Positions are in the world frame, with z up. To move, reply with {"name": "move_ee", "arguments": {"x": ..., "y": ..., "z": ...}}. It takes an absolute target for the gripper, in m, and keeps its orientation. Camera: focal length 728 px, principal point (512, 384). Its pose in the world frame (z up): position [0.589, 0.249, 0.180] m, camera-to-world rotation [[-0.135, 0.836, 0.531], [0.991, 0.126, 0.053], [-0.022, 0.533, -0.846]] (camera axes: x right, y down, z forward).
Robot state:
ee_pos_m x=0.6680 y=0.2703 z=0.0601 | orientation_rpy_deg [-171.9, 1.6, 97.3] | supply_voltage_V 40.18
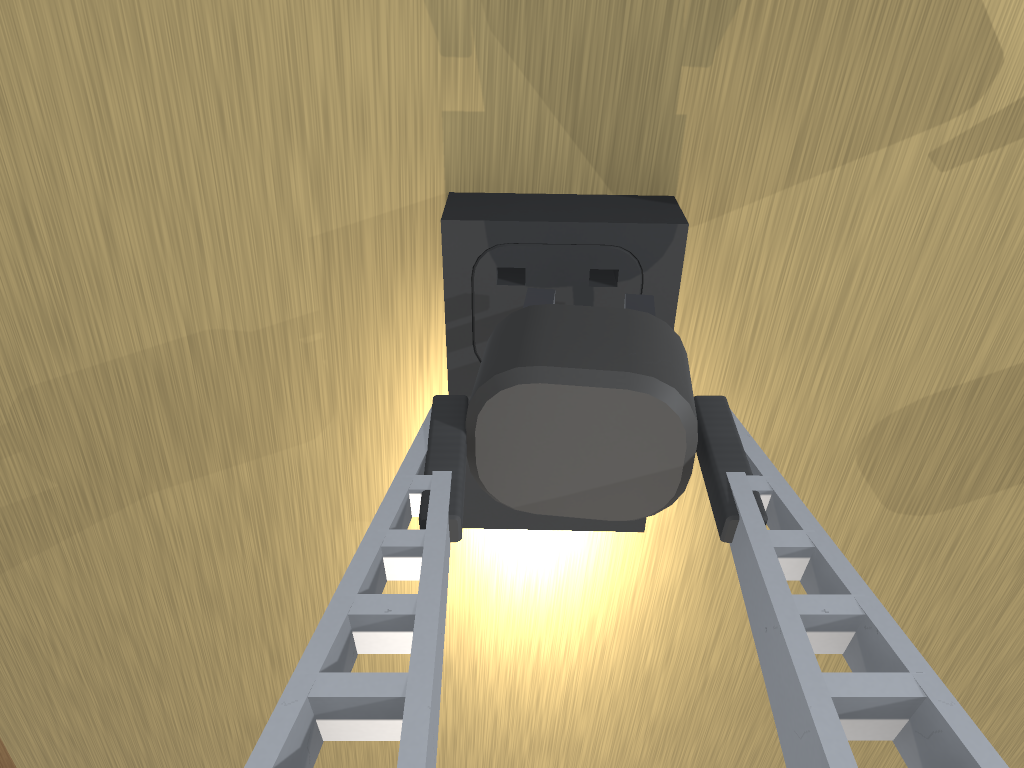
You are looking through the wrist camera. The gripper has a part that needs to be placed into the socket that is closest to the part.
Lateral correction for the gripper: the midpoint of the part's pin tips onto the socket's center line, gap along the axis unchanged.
{"name": "move_ee", "arguments": {"x": 0.6679, "y": 0.2631, "z": 0.0601}}
